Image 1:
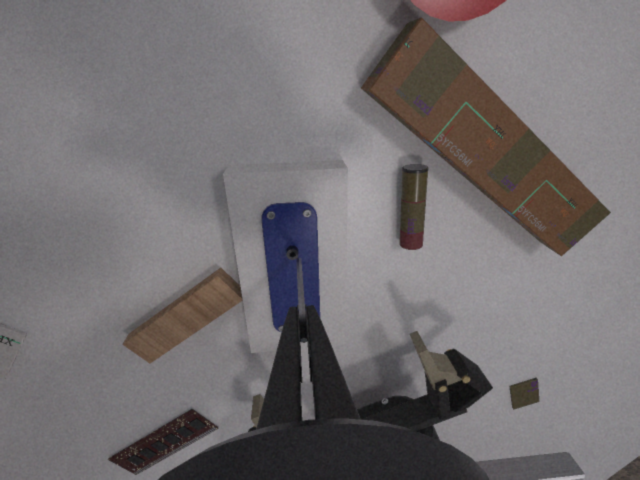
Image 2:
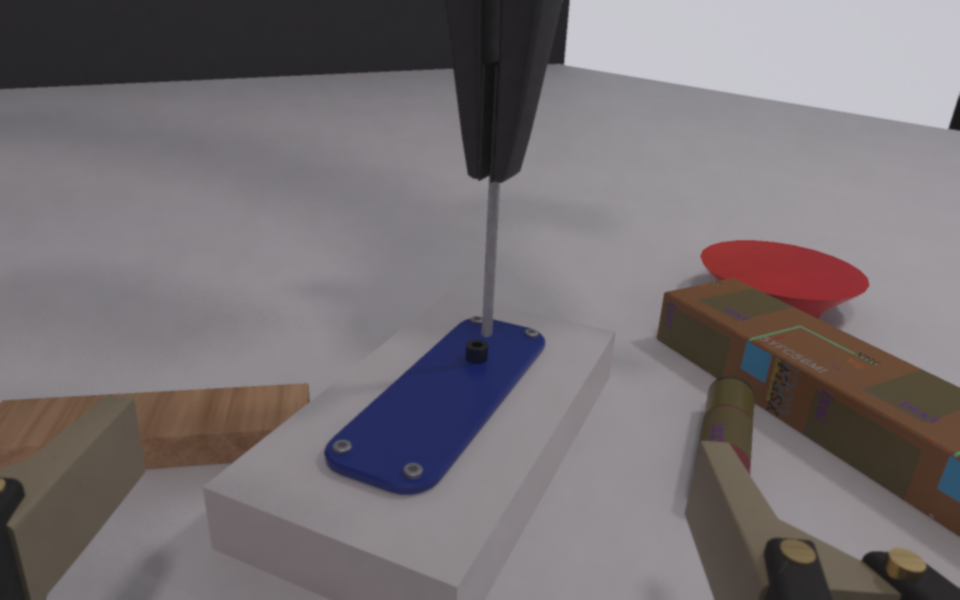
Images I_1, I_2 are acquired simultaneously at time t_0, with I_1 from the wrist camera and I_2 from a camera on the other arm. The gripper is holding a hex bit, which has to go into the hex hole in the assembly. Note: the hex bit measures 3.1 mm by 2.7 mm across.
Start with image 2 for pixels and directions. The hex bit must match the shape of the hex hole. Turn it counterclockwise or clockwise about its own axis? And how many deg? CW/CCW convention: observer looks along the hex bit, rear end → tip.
Hard to tell from this view: probably between 10 deg clockwise and 34 deg counterclockwise. I'd look again from closer, or from another side.

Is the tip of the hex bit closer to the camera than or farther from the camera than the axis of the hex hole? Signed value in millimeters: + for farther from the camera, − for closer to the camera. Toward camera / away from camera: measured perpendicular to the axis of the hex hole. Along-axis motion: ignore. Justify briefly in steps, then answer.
Image 2: tip at (486, 335), hex hole at (477, 344)
Image 1: tip at (298, 259), hex hole at (292, 254)
Let g be the gap along the axis, d the offset away from image 2's camera, and s the offset to the right in image 2
s ≈ 2.7 mm
In image 2 it looks 2.9 mm out along the axis: 0.88 g + 0.47 d = 2.9
In image 1 it looks 2.7 mm out along the axis: 0.48 g - 0.79 d - 0.37 s = 2.7
Solving: g = 4.4 mm, d = -2.0 mm
Answer: -2.0

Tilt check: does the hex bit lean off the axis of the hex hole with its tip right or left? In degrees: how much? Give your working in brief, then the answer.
Tip at (486, 335)
30 mm back along its center line: (491, 238)
If it were straight, that would be at (491, 238)
The difference has a component of 0.1 px left
At about 3.65 px/mm, that's 0.1 / 3.65 = 0.0 mm
Its rear end leans asin(0.0 / 30) = 0° that way
Answer: 0 deg

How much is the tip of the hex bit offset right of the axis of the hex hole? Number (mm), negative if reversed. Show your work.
Tip at (486, 335), hex hole at (477, 344)
Gap along the axis ≈ 4.4 mm
Pushed straight in, it lands at (486, 348)
Its miss has a component of 9.1 px right
Scale that way ≈ 3.38 px/mm
Offset = 9.1 / 3.38 = 2.7 mm
Answer: 2.7
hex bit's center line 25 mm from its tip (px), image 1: (300, 285)
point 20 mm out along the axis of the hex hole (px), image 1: (293, 274)
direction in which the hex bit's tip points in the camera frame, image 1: [-0.09, -0.45, 0.89]
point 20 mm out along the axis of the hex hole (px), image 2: (479, 283)
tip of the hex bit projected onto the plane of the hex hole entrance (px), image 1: (298, 255)
